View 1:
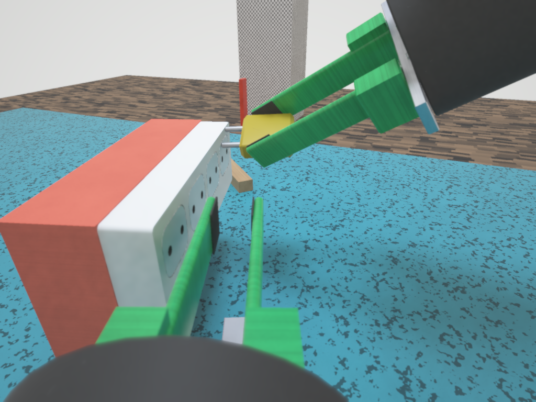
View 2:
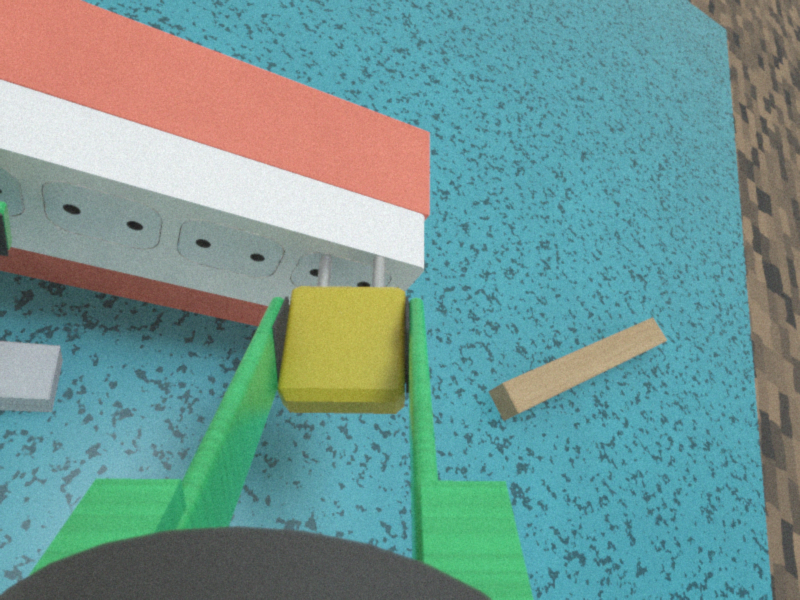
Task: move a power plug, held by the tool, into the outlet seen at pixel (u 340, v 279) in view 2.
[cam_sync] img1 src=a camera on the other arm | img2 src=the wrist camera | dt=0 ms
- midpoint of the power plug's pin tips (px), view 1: [223, 137]
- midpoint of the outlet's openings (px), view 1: [224, 155]
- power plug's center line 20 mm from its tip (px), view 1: [248, 136]
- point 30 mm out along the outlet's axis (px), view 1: [260, 156]
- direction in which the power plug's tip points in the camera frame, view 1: [-0.99, 0.01, 0.12]
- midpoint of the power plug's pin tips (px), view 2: [352, 258]
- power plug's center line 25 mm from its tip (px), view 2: [348, 317]
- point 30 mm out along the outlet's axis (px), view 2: [333, 350]
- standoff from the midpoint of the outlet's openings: 0.0004 m
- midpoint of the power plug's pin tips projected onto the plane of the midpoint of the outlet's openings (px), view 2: [352, 257]
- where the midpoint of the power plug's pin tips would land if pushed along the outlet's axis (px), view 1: [223, 137]
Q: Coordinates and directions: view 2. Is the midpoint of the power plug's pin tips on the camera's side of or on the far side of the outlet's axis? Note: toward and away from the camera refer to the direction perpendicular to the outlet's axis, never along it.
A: camera's side
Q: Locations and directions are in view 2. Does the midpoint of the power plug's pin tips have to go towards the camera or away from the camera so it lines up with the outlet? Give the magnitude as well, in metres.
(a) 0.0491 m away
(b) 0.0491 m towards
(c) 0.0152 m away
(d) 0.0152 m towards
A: c
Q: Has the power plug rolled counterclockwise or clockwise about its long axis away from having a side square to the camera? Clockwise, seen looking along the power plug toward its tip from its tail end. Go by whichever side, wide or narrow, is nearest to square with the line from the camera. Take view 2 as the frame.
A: counterclockwise
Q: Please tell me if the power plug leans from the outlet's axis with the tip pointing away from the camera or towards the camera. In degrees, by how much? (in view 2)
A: 4° away
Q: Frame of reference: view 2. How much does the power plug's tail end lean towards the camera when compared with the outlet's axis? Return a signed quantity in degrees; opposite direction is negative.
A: 4
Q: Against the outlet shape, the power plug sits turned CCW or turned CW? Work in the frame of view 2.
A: CCW
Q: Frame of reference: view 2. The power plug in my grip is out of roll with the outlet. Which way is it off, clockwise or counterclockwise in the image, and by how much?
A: Counterclockwise, by 25°.
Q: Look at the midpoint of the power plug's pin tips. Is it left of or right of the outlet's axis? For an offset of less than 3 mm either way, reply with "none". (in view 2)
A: right
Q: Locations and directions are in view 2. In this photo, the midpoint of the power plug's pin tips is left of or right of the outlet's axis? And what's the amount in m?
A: 0.0038 m right
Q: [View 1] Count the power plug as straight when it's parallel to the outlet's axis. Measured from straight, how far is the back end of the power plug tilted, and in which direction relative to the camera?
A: 2°, toward the camera
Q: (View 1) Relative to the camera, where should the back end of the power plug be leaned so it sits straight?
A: Away from the camera
